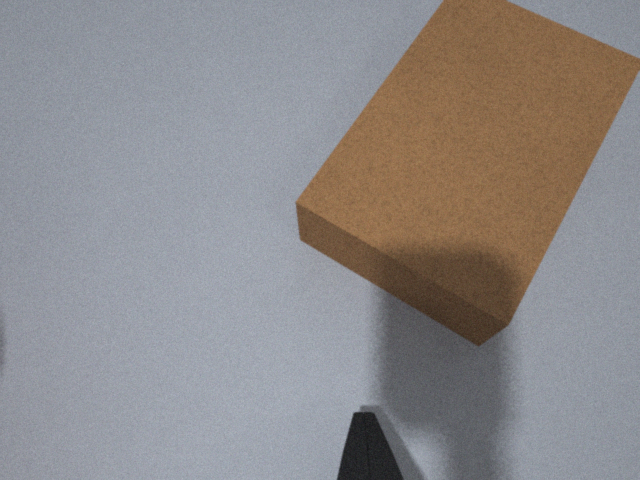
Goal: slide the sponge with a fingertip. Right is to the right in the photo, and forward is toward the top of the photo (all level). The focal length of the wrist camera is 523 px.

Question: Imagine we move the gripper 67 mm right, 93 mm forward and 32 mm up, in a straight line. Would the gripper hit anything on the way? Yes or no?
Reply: Yes

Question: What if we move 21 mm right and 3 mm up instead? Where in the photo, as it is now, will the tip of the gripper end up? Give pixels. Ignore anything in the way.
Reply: (445, 422)

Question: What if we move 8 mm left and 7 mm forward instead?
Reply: (334, 394)
